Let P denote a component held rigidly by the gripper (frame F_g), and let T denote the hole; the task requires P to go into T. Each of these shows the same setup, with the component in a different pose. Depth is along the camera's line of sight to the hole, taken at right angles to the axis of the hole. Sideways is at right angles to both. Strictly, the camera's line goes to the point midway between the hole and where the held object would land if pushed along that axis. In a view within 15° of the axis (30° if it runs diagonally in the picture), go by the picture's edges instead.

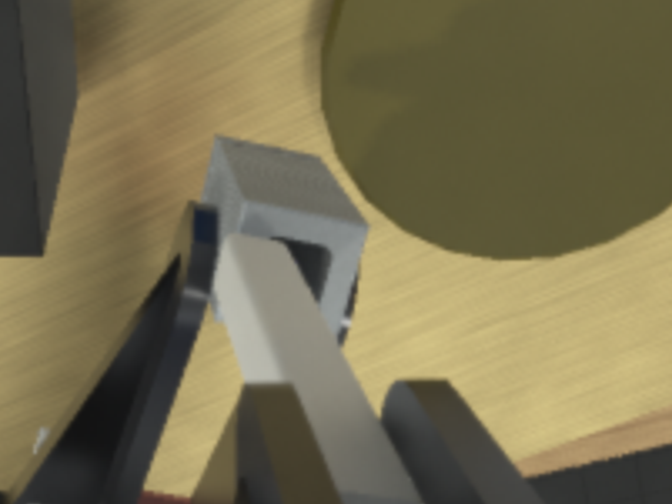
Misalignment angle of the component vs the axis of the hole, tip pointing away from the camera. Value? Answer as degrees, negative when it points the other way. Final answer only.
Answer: 0
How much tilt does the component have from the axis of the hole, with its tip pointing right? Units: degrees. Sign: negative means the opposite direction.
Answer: -1
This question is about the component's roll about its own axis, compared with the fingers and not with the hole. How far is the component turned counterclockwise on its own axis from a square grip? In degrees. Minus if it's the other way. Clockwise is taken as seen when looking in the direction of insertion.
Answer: -12
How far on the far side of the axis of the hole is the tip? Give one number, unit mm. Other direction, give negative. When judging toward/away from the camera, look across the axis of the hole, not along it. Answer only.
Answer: -4
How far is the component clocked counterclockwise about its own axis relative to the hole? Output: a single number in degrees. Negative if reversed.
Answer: 0
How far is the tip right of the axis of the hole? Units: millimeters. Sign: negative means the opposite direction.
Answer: -5
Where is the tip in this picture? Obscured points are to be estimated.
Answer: (250, 268)
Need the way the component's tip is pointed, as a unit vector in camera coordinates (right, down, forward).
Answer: [-0.10, -0.41, 0.91]

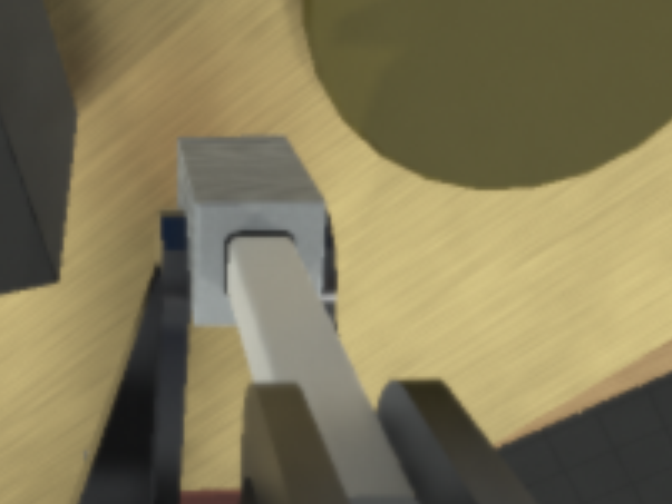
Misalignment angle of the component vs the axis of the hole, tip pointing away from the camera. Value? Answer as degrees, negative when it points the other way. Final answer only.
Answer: 0
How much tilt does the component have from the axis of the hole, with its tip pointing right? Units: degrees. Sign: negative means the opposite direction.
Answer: 0
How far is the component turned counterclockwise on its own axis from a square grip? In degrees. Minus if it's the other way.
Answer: 0
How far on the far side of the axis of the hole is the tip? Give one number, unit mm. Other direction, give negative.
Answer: 0
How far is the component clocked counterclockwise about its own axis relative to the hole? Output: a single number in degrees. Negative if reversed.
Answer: 0
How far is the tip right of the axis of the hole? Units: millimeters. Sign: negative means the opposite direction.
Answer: 0
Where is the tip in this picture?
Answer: (260, 268)
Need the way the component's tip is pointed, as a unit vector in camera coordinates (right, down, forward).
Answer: [-0.07, -0.41, 0.91]

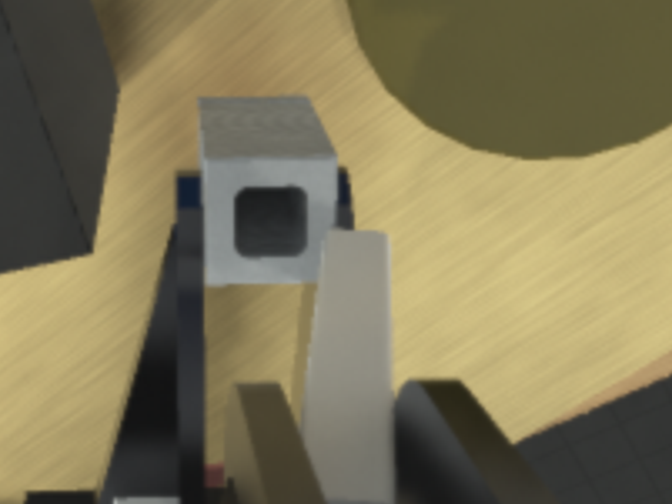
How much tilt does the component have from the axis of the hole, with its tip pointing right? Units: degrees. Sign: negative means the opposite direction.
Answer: +8
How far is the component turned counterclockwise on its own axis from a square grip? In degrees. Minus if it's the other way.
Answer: 0
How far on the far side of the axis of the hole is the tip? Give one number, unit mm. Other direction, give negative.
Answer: +9
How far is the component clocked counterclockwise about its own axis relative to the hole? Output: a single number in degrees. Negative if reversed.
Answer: -2
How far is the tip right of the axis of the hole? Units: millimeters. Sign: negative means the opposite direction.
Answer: +9
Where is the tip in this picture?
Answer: (355, 261)
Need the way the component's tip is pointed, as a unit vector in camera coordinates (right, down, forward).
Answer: [0.13, -0.42, 0.90]

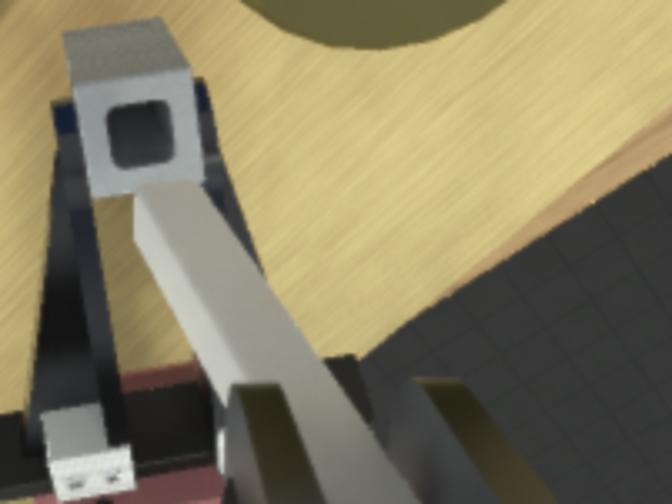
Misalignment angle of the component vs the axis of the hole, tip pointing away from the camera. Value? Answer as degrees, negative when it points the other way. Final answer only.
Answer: -9
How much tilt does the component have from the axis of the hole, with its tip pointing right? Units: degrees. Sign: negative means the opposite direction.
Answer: -6
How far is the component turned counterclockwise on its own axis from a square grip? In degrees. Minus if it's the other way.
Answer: -1
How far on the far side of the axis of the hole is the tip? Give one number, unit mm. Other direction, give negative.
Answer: +3
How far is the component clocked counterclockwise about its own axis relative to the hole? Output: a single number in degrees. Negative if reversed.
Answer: -8
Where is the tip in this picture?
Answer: (167, 213)
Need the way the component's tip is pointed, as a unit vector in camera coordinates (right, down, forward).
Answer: [-0.27, -0.53, 0.80]

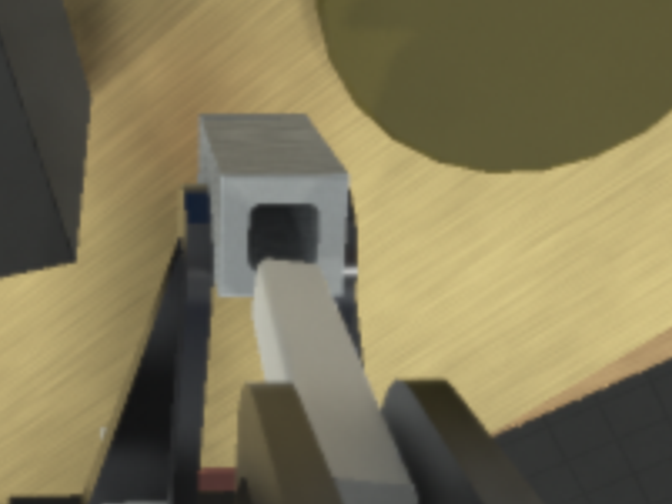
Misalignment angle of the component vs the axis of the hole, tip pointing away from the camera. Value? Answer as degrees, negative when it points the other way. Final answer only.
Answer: +5
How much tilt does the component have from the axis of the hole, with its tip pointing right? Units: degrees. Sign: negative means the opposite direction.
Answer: +1
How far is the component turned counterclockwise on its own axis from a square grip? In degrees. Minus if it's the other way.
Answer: -6
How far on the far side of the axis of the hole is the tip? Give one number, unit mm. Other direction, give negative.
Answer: +6
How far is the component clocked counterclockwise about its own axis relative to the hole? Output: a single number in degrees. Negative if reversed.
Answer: -6
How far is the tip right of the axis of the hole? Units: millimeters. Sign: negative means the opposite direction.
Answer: -3
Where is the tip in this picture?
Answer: (286, 292)
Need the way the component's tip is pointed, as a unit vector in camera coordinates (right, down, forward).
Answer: [-0.02, -0.35, 0.94]

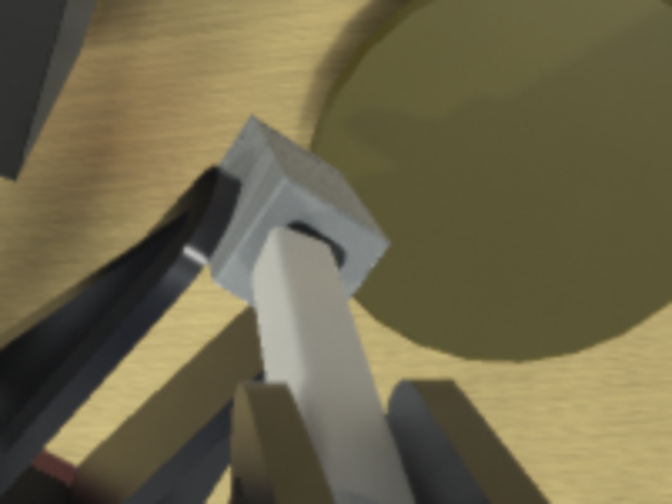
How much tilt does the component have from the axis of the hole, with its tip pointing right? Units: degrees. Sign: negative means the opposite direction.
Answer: +4
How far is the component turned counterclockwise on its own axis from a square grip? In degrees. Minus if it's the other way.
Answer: -21
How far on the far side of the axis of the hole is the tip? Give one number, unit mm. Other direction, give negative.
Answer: -1
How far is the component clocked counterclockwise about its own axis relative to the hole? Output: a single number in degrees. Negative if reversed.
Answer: +11
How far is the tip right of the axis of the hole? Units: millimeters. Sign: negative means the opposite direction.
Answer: -1
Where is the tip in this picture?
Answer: (291, 264)
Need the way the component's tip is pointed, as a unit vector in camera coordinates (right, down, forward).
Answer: [-0.01, -0.42, 0.91]

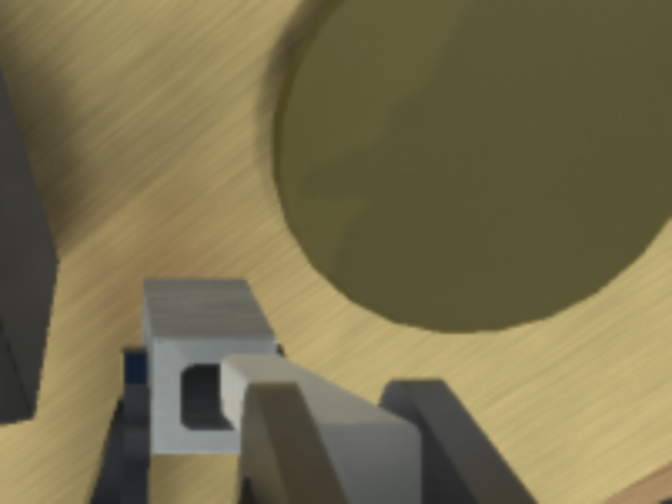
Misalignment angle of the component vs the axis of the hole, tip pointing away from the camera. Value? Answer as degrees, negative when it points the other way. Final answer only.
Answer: +10
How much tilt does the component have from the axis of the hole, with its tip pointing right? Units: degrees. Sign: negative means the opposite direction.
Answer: -4
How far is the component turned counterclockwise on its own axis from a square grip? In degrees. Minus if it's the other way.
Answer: 0
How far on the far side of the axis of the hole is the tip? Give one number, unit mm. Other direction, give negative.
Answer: -2
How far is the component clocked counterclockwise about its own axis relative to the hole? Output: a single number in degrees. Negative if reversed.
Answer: +1
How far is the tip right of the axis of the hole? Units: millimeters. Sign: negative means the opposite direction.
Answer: +6
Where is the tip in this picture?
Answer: (253, 385)
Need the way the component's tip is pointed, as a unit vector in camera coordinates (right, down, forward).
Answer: [-0.09, -0.11, 0.99]

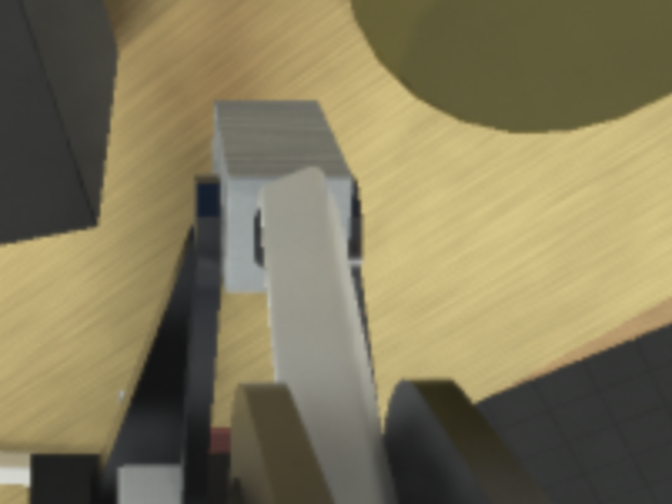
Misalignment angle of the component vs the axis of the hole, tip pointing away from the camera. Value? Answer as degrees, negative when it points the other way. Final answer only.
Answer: -4
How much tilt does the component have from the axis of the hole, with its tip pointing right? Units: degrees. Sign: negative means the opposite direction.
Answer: +4
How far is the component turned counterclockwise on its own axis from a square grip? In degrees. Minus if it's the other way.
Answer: +25
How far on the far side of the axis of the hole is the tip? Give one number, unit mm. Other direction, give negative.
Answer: -9
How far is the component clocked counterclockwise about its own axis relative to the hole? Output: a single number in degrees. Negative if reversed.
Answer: +24
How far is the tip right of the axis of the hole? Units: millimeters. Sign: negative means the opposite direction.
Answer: +3
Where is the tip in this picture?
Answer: (299, 204)
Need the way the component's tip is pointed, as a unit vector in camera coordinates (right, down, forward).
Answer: [0.00, -0.56, 0.83]
